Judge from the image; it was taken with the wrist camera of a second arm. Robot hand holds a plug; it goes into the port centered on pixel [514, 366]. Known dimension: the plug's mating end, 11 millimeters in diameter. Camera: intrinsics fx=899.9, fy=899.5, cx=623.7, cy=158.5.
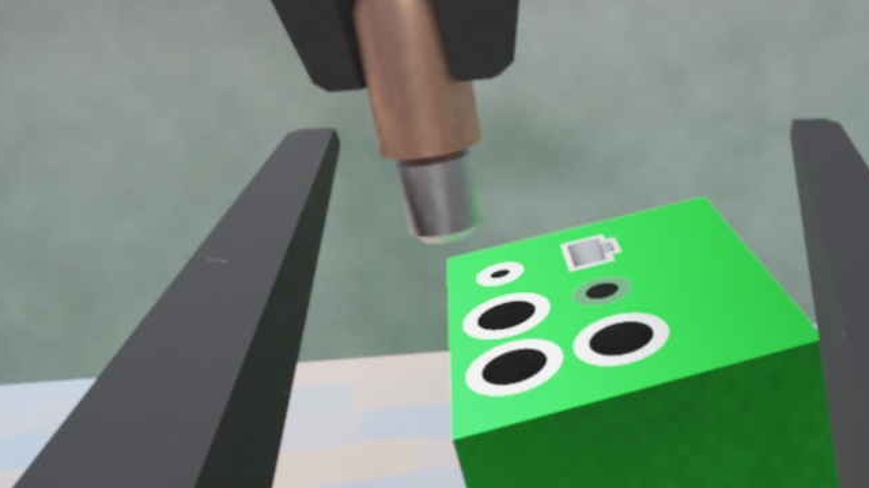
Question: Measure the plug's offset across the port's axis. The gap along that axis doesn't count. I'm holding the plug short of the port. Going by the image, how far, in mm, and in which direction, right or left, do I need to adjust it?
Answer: 4.9 mm, right
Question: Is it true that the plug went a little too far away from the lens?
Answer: No
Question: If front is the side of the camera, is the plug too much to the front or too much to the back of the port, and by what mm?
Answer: Too much to the front, 8.7 mm.
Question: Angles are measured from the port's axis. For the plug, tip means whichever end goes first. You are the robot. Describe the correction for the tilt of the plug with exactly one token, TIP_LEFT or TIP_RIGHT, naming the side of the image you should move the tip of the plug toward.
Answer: TIP_RIGHT
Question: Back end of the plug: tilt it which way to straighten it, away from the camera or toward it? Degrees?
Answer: Toward the camera, 3°
